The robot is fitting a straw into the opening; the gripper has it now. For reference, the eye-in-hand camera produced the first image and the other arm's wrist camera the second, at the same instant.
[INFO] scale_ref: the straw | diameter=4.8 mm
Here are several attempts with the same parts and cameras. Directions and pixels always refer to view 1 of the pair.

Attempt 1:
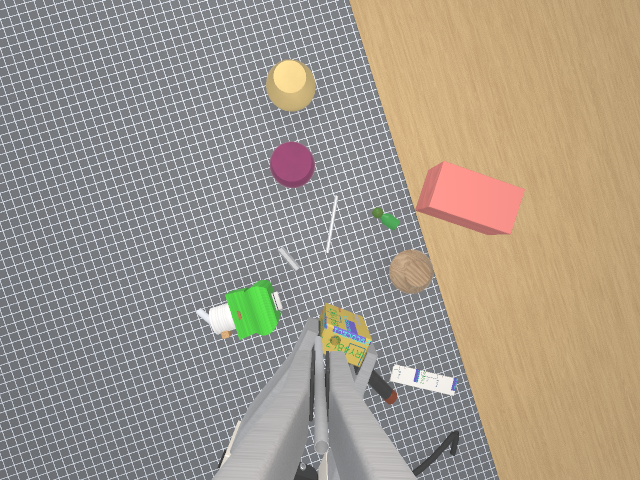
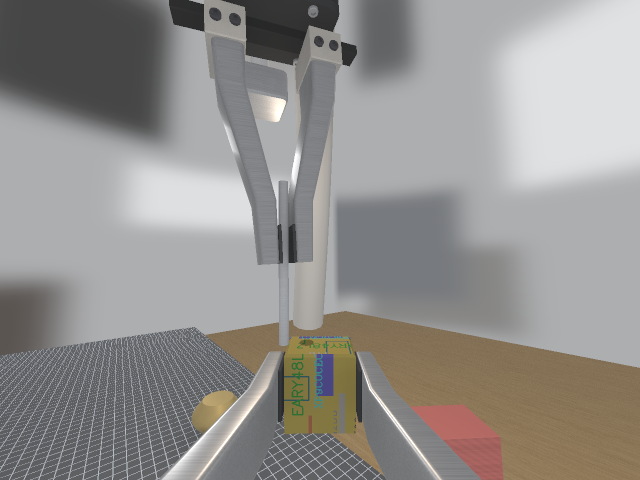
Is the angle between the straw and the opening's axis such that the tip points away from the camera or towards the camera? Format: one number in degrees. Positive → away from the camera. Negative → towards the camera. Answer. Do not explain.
6

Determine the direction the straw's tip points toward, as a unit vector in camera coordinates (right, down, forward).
[-0.02, -0.03, 1.00]

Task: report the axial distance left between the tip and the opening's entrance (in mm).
0.6 mm

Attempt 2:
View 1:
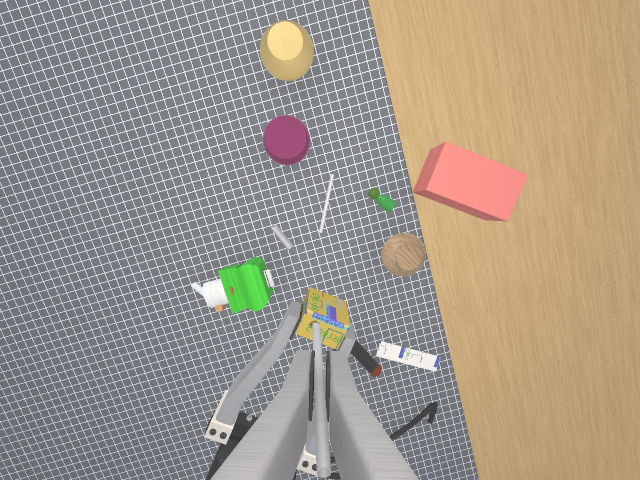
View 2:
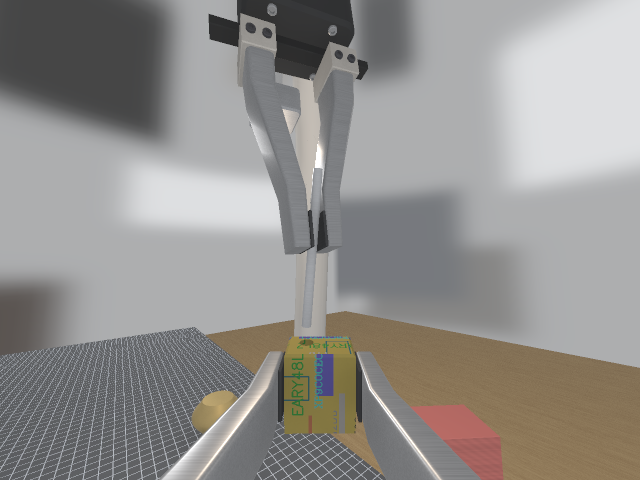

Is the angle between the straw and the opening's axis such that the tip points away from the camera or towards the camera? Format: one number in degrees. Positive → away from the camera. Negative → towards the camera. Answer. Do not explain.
-1

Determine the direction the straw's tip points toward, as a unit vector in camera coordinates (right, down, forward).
[-0.05, -0.27, 0.96]

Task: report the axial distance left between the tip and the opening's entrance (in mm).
6.5 mm
